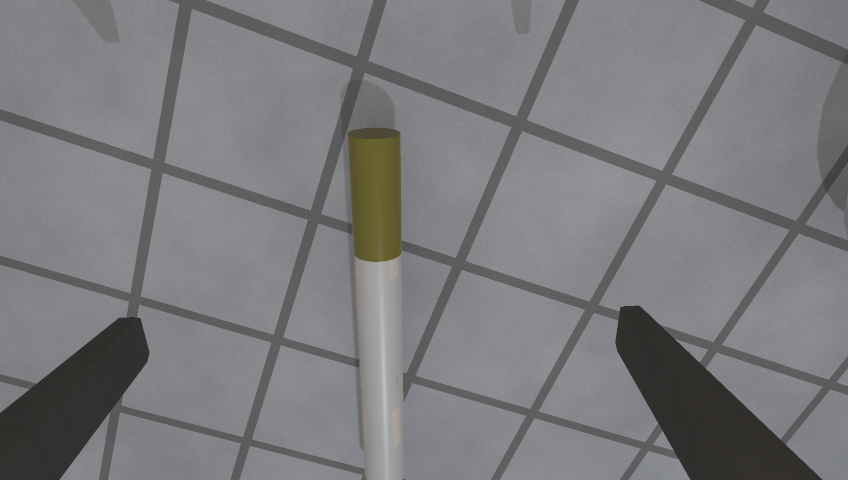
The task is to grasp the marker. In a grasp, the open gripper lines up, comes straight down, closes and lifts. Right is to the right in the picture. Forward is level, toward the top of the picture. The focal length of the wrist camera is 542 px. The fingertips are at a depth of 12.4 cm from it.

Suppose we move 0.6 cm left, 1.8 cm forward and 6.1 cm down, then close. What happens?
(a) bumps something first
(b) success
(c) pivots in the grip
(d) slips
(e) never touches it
b
